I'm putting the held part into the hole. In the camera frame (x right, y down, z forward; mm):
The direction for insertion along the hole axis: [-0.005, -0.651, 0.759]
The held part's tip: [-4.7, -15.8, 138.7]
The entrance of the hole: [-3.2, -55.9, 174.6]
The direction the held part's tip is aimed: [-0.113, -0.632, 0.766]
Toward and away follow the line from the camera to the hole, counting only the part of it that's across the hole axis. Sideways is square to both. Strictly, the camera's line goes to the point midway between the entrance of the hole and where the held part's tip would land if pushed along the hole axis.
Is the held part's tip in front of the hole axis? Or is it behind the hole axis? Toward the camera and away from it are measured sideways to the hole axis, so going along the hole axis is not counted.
Behind

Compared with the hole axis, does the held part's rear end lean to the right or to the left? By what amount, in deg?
Right, 6°

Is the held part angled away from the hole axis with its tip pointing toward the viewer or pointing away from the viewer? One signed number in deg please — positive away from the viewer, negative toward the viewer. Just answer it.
1

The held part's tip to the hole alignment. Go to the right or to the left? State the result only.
Right
